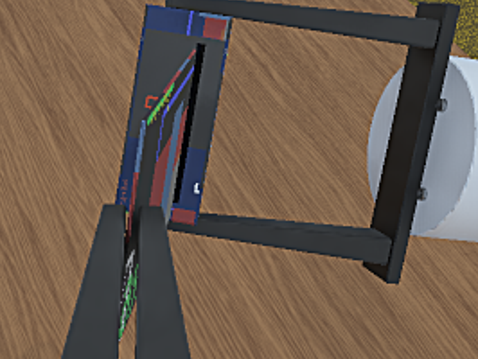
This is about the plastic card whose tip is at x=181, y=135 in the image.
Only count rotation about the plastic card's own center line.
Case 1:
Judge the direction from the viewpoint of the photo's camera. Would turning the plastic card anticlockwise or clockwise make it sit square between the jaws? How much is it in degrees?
anticlockwise, 5 deg
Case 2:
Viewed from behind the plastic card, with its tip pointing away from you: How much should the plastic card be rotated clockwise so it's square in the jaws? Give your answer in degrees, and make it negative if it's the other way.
-5
